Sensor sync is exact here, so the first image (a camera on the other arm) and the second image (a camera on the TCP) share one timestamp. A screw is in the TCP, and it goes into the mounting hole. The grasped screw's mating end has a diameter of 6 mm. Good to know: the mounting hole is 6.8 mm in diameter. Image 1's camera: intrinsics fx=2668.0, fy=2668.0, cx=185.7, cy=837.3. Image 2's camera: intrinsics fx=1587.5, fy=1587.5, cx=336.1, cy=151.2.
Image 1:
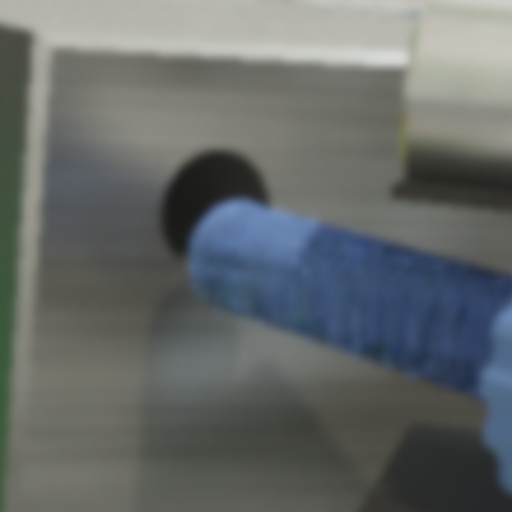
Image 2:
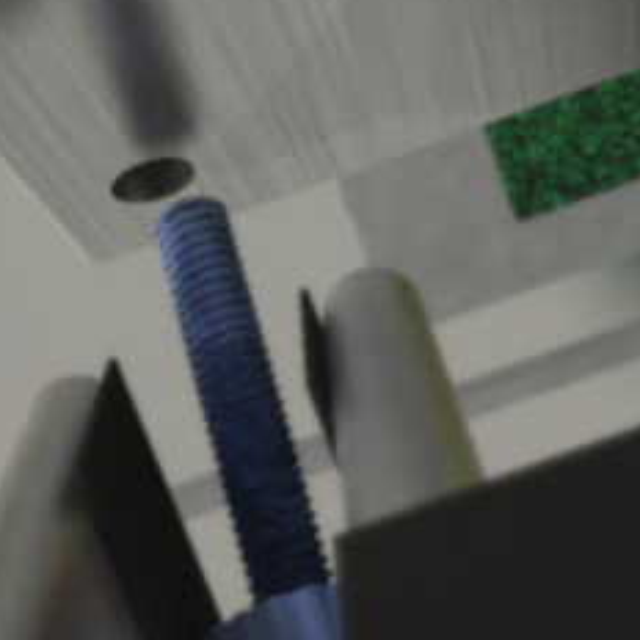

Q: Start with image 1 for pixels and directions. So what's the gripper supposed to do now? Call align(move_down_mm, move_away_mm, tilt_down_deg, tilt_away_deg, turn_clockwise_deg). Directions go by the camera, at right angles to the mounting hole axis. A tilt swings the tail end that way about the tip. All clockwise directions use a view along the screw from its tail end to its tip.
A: align(-1.9, 0.1, 1, -4, 0)
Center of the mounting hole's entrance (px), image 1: (215, 211)
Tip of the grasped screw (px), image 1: (232, 256)
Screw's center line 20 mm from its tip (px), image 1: (447, 322)
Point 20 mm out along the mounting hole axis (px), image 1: (401, 273)
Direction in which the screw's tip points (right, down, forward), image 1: [-0.51, -0.33, 0.80]
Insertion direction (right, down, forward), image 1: [-0.45, -0.34, 0.83]
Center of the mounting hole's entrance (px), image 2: (153, 180)
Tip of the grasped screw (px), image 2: (189, 216)
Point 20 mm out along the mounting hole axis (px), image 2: (220, 415)
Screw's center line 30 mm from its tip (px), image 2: (291, 585)
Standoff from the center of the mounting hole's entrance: 0.4 cm
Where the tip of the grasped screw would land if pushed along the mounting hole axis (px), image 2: (177, 176)
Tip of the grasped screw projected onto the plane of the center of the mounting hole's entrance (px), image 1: (202, 245)
